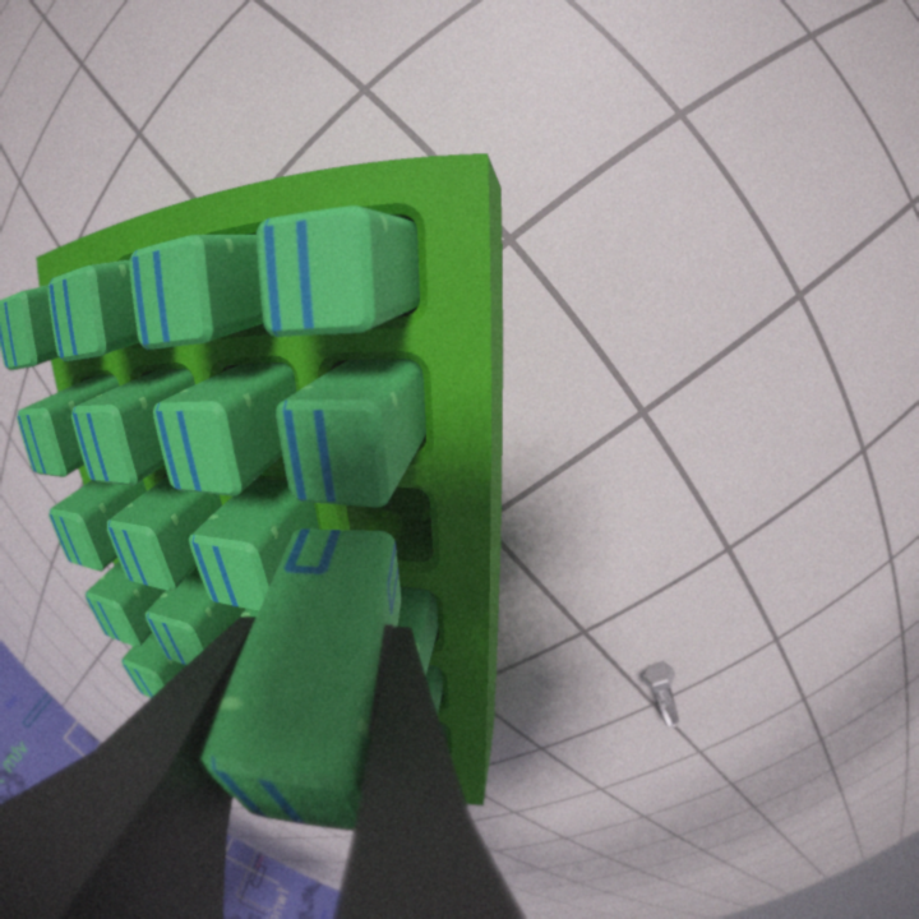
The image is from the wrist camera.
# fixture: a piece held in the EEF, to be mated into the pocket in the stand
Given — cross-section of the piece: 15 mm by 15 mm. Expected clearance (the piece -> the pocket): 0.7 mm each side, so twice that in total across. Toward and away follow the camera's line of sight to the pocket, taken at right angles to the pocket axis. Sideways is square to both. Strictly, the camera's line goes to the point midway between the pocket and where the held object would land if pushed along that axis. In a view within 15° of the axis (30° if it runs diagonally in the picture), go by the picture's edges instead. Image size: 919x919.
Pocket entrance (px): (386, 529)
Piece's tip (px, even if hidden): (348, 566)
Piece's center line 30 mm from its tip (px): (302, 747)
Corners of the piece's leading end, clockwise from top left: (299, 530), (388, 532), (395, 598), (315, 595)
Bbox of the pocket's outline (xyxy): [340, 487, 432, 568]
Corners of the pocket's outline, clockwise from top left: (340, 487), (427, 492), (432, 568), (351, 560)
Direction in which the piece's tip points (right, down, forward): [0.00, -0.47, 0.88]
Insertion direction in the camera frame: [0.14, -0.40, 0.91]
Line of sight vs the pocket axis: 37 degrees
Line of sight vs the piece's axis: 43 degrees
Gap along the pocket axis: 19.3 mm
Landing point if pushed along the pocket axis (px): (384, 503)
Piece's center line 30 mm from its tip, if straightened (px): (260, 729)

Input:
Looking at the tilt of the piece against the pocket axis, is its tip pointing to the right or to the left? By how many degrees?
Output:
Left, 9 degrees

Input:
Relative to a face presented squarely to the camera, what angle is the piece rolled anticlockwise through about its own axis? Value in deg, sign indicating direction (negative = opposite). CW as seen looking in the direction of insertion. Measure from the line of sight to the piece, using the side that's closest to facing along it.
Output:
+19

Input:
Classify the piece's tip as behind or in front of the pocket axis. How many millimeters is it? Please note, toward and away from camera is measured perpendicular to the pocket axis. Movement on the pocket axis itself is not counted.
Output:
In front, 4.9 mm

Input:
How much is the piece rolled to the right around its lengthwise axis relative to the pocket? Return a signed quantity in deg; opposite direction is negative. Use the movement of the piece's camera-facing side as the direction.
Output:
+2
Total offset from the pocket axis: 5.6 mm
